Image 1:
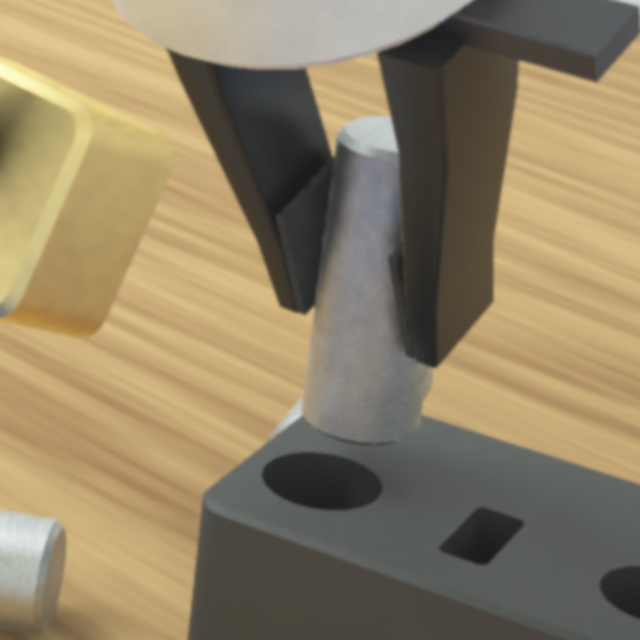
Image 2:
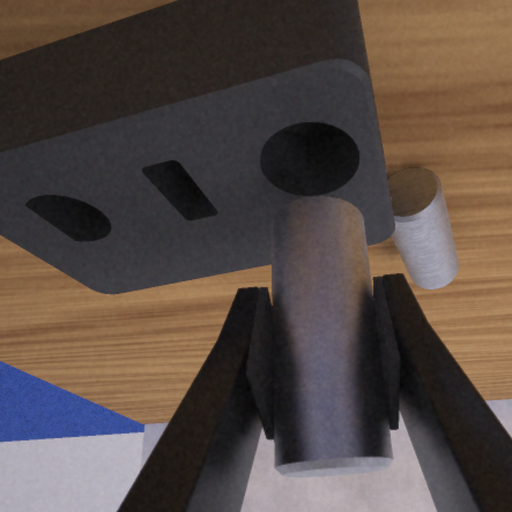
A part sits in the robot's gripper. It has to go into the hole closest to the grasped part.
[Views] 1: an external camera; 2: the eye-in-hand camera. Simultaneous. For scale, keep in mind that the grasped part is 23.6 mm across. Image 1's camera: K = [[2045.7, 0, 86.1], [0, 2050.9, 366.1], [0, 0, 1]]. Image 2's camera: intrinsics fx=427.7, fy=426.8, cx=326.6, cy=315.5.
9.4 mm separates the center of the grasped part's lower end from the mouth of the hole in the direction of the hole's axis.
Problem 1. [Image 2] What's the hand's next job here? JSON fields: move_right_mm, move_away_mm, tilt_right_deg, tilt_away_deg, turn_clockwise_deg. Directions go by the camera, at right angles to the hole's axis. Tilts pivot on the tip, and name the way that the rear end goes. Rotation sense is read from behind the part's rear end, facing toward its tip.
{"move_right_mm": -0.7, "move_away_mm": -11.0, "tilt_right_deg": 0, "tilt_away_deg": 0, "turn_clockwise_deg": 0}
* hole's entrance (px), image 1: [321, 480]
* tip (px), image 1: [359, 421]
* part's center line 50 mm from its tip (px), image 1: [393, 185]
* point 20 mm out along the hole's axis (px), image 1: [334, 389]
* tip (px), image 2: [317, 222]
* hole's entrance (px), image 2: [310, 162]
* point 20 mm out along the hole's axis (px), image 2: [314, 231]
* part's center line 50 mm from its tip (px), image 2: [331, 420]
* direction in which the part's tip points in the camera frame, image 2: [-0.07, -0.91, 0.41]
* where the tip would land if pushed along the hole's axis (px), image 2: [315, 193]
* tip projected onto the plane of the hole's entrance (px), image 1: [353, 462]
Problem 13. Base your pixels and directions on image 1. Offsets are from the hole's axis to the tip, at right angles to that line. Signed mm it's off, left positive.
-5.7 mm
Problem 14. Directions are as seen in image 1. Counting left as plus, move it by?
5.7 mm
